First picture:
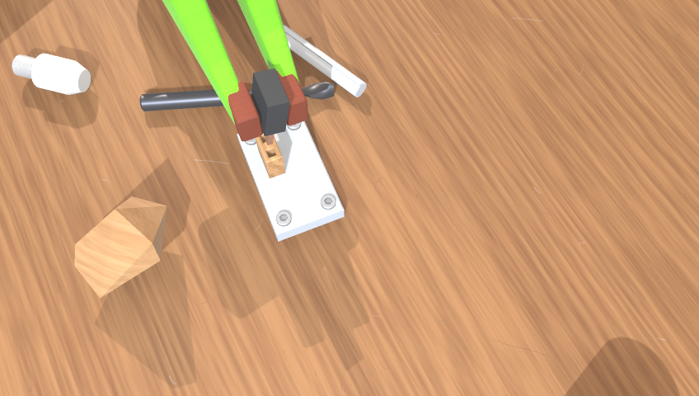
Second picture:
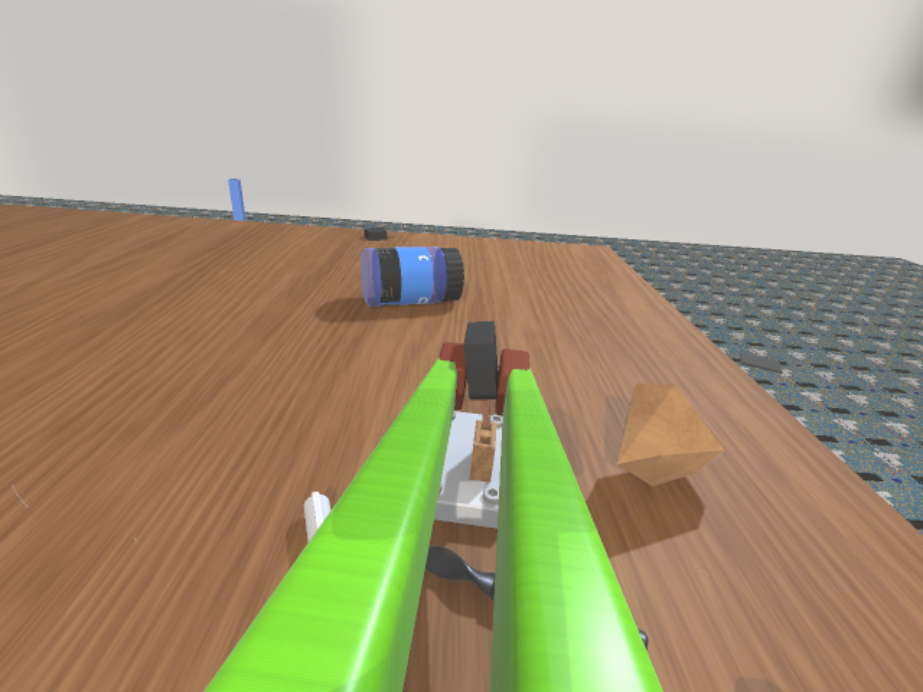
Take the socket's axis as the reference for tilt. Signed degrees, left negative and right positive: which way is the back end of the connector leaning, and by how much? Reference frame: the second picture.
-10°
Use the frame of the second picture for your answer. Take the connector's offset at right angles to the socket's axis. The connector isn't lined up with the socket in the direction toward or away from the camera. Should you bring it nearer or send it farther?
Farther
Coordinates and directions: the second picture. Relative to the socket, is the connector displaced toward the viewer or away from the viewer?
Toward the viewer
